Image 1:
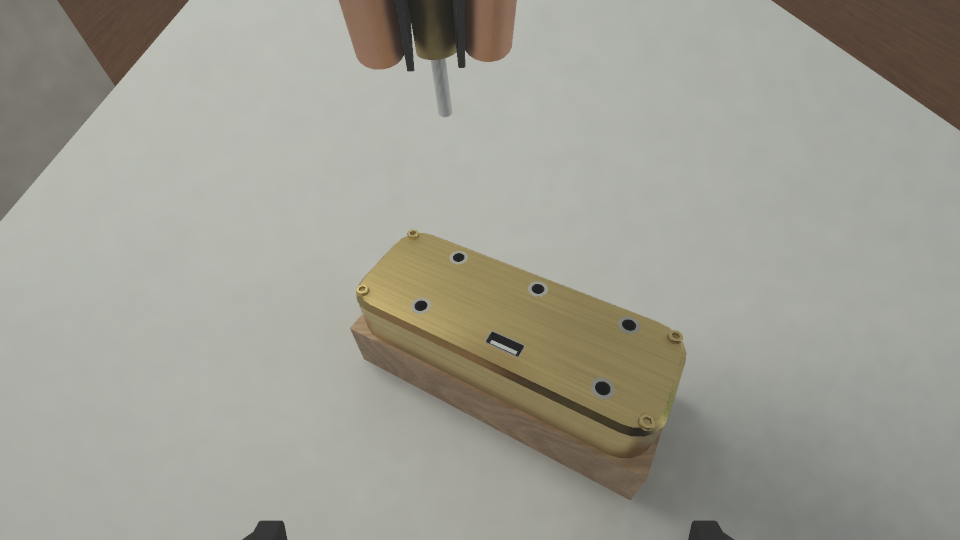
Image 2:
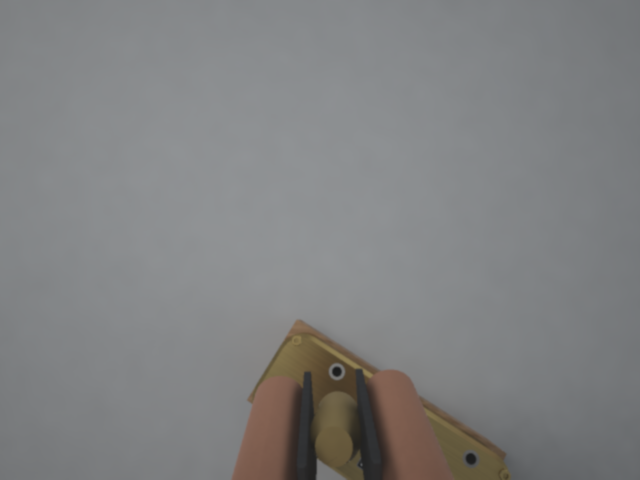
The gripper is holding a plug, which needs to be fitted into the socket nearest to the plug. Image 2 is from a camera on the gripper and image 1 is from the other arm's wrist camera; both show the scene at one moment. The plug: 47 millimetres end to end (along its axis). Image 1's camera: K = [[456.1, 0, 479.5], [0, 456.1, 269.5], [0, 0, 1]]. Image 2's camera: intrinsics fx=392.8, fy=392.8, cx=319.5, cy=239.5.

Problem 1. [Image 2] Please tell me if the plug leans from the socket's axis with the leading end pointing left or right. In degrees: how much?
right, 2°

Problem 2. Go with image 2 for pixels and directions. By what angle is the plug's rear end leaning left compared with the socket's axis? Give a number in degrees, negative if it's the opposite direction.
+2

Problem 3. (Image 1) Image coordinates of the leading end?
(445, 115)

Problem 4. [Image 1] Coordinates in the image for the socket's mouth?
(458, 257)

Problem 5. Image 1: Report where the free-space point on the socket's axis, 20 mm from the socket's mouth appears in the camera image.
(454, 219)

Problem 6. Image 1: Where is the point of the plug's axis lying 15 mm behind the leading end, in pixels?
(438, 62)

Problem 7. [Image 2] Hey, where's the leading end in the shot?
(339, 401)

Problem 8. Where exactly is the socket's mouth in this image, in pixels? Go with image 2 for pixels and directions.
(336, 371)

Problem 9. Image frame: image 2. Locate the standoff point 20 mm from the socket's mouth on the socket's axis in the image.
(336, 377)

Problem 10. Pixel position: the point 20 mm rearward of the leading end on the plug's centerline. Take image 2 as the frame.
(337, 415)

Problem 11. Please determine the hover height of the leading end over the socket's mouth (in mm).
61.7 mm

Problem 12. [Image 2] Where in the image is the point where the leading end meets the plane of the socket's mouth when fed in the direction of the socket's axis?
(338, 374)

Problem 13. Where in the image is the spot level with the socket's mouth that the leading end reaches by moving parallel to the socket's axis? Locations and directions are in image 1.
(460, 259)
